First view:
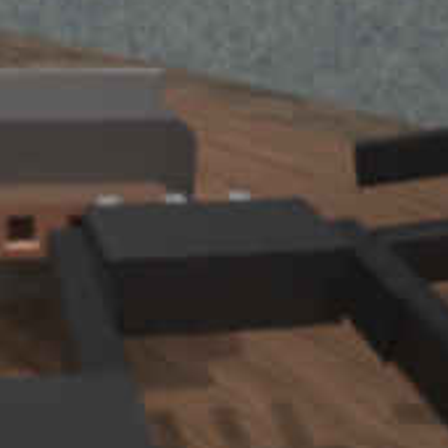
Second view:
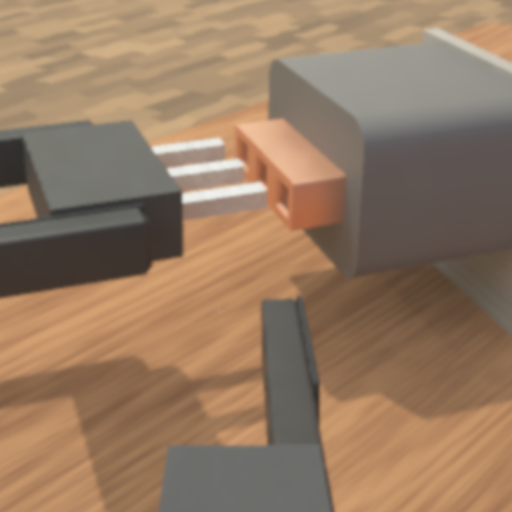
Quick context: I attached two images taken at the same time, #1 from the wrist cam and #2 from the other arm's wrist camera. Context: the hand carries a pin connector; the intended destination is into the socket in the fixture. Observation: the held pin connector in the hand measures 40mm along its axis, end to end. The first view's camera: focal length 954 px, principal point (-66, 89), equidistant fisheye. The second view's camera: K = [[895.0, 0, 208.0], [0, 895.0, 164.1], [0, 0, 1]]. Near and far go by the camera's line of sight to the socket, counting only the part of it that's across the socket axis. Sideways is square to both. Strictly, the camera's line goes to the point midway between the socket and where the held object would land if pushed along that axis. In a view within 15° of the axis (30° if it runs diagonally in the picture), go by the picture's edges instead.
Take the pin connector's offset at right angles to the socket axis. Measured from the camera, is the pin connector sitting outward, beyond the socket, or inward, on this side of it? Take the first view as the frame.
Inward
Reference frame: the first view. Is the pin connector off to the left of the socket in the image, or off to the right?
It's off to the right.
